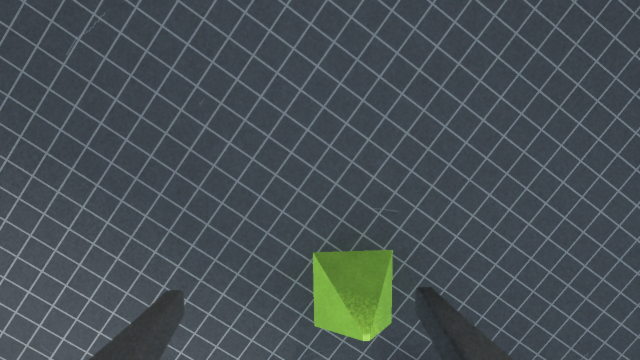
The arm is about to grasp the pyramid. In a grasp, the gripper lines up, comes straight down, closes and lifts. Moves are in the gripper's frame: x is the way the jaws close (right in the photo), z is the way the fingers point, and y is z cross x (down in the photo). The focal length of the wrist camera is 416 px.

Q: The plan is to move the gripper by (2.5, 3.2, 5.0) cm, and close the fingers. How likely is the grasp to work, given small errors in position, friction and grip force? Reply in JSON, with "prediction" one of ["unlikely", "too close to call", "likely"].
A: {"prediction": "likely"}

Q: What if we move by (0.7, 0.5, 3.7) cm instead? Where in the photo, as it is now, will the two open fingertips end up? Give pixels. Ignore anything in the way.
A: (229, 267) and (406, 265)

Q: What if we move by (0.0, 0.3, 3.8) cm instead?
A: (211, 262) and (388, 260)
